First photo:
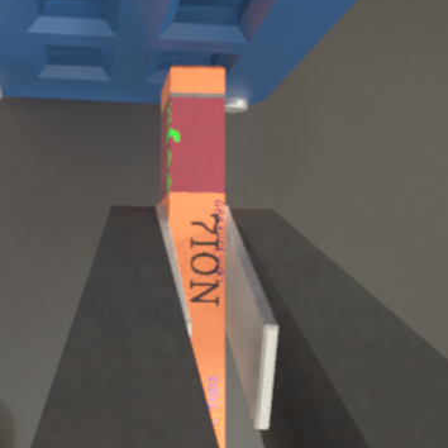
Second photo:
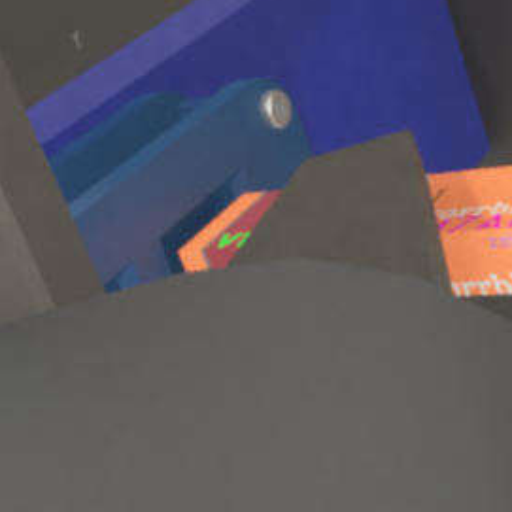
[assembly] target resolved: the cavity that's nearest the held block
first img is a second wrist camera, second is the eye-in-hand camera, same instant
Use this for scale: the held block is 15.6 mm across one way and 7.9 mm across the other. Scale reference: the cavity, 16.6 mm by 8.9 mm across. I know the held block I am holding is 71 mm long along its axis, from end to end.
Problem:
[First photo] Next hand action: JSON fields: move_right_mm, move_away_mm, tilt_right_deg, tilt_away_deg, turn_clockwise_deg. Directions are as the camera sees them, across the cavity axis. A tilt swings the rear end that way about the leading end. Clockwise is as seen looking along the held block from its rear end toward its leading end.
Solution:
{"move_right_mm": -0.4, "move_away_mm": 2.2, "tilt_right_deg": -1, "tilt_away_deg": 0, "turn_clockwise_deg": 0}
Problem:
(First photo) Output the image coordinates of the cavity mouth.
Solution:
(189, 69)
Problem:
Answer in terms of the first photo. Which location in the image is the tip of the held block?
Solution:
(191, 77)
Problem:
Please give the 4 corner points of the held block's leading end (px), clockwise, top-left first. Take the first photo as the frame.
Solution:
(173, 65), (221, 66), (207, 89), (164, 88)
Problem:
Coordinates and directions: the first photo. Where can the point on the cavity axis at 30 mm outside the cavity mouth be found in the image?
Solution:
(182, 260)
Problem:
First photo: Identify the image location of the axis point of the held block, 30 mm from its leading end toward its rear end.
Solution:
(190, 272)
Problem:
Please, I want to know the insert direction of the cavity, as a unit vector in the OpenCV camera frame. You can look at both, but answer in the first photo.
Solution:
[0.05, -0.99, 0.14]
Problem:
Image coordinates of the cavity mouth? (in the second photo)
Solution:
(218, 241)
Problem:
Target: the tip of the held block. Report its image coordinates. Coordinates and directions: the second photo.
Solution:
(219, 248)
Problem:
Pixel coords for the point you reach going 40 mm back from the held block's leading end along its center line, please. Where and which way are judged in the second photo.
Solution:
(488, 229)
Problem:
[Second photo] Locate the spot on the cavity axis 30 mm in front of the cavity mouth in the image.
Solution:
(410, 232)
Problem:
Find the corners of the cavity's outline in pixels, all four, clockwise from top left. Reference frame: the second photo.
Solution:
(171, 243), (239, 183), (261, 240), (195, 302)
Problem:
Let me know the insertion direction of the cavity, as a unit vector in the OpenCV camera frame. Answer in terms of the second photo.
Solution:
[-0.79, 0.09, 0.61]
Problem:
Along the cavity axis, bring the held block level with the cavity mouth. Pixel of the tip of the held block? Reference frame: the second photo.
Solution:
(208, 249)
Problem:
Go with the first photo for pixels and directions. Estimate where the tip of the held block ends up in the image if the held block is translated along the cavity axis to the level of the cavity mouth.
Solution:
(191, 66)
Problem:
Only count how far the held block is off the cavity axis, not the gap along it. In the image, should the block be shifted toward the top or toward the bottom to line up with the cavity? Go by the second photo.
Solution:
Toward the top
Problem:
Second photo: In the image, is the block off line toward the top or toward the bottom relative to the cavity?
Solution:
Toward the bottom
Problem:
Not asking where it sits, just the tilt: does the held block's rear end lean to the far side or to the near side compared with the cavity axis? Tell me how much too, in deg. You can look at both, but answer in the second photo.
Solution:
near side, 0.6°
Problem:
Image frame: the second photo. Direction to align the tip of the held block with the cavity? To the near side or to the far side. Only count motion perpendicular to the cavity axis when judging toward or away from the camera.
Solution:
far side
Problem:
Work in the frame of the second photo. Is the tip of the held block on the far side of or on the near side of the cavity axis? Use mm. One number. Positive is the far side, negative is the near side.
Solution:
-2.0
